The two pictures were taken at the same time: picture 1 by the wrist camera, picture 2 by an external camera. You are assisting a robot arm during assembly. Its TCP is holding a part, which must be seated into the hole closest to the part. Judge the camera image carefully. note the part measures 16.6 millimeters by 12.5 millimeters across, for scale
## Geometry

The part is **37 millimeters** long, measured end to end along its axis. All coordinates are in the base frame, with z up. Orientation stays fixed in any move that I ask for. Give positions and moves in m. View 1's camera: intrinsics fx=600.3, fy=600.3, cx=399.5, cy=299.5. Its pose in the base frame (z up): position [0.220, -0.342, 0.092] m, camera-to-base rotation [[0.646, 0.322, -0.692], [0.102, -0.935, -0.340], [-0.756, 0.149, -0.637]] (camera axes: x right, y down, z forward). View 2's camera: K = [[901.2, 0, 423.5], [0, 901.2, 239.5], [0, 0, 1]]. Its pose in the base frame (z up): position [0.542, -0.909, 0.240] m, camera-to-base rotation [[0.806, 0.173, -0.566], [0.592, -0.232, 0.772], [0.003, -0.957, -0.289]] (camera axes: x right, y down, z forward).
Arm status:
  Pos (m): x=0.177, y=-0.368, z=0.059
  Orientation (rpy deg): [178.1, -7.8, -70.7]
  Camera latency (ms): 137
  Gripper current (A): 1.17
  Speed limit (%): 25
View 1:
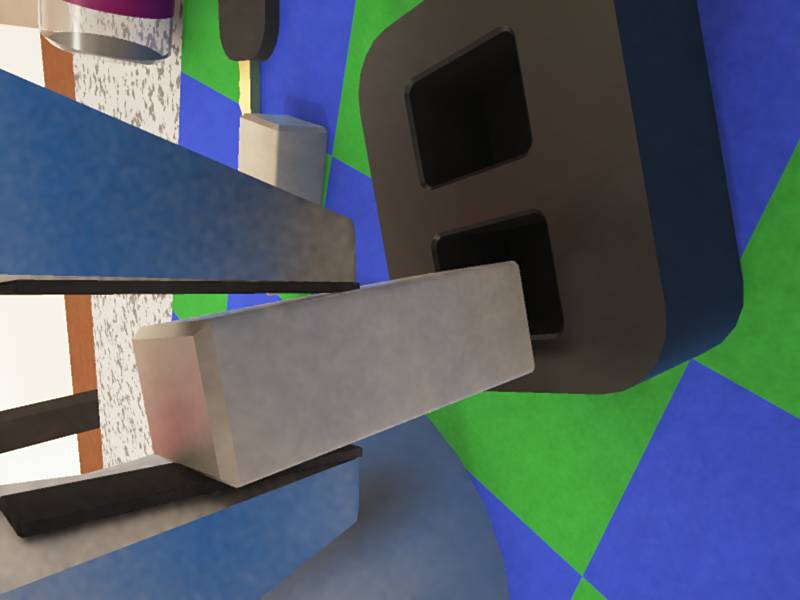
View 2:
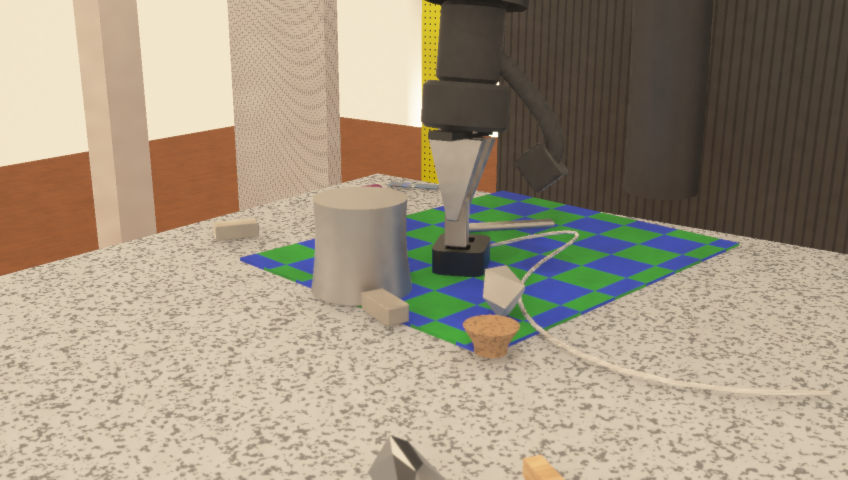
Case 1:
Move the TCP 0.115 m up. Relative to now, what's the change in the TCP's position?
x=0.000, y=0.000, z=0.115
